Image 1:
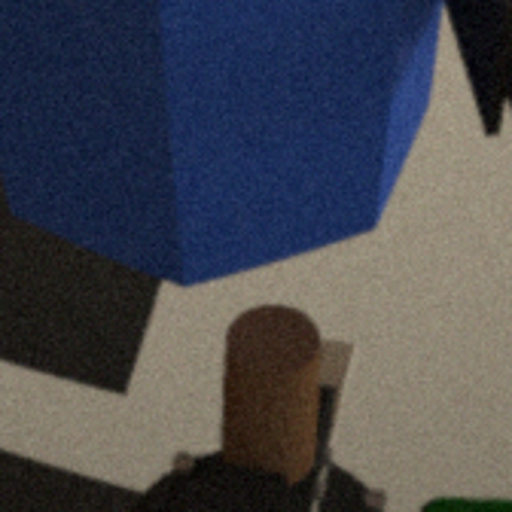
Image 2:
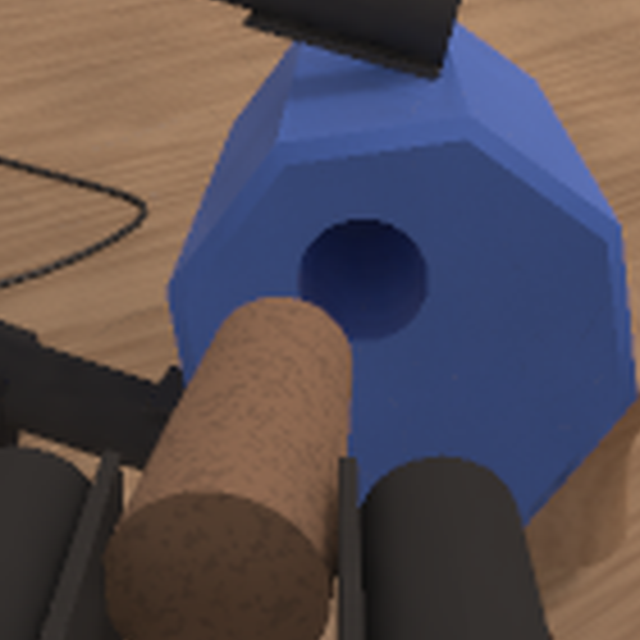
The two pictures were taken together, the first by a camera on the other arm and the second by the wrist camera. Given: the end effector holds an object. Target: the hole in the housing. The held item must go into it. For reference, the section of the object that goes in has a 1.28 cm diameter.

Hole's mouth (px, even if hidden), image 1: [261, 158]
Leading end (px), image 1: [273, 339]
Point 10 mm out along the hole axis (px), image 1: [261, 211]
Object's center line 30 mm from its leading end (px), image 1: [268, 439]
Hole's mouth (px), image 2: [363, 281]
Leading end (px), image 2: [281, 363]
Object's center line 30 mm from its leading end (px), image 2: [226, 551]
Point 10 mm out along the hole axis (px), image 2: [362, 316]
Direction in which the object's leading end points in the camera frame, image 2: [0.07, -0.16, 0.98]
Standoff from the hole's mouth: 28.9 mm
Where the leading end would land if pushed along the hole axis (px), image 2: [298, 250]
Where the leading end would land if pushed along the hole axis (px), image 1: [275, 206]
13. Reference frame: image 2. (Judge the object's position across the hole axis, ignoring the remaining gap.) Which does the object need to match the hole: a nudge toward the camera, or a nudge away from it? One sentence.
It needs a nudge away from the camera.
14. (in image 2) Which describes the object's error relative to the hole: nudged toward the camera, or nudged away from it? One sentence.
It's nudged toward the camera.
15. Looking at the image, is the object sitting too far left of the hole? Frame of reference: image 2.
Yes
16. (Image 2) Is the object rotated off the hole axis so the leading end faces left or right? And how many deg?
Right, 3 degrees
